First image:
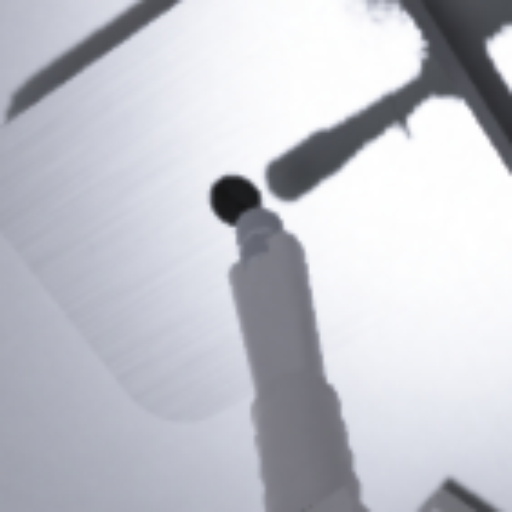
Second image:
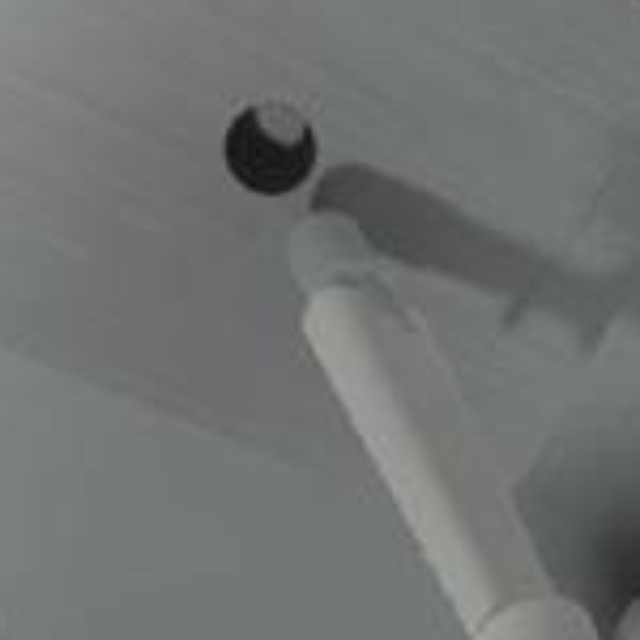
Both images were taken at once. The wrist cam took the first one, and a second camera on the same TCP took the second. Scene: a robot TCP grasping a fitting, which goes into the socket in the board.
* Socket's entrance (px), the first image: x=236, y=200
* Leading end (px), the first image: x=259, y=230
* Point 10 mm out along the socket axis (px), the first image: x=212, y=237
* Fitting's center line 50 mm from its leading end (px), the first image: x=306, y=463
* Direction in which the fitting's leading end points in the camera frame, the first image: [-0.11, -0.57, 0.81]
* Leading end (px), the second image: x=322, y=243
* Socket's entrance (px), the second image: x=270, y=150
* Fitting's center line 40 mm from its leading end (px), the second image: x=524, y=635
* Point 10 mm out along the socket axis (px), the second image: x=287, y=197
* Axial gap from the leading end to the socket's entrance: 7.6 mm
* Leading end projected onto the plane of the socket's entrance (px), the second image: x=308, y=206
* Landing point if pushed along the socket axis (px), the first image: x=276, y=201
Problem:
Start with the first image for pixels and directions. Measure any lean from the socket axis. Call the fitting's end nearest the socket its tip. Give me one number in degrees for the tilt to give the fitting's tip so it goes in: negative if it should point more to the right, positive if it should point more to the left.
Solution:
-19°
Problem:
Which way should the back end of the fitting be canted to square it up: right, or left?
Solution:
It should be canted left.
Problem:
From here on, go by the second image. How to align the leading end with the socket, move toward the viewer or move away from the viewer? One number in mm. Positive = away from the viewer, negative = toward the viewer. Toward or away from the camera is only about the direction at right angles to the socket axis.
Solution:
-4.7
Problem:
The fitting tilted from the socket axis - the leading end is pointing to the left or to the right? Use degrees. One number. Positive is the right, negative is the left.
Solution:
-5
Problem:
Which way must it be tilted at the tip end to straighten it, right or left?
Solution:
right
